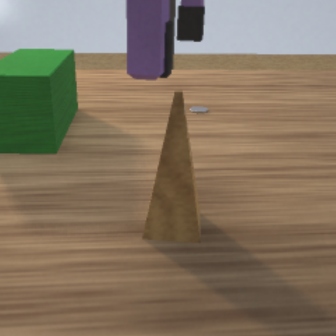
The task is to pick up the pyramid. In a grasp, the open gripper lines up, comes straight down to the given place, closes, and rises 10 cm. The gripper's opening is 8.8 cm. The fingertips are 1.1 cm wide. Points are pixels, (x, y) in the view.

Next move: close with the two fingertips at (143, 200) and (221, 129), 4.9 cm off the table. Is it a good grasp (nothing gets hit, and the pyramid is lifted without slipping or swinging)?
No.
